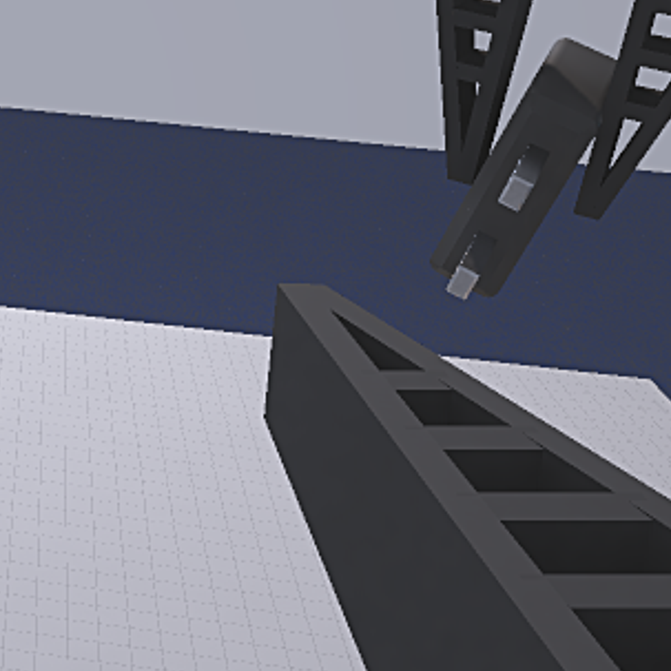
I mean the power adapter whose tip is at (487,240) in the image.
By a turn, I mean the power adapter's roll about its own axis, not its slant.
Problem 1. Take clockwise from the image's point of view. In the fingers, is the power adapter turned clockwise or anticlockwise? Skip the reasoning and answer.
clockwise
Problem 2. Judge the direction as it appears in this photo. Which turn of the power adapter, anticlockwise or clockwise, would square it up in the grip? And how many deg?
anticlockwise, 14°
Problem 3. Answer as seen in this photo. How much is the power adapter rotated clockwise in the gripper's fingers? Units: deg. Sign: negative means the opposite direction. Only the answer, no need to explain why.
14
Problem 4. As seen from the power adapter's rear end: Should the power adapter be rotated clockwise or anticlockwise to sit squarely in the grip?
clockwise
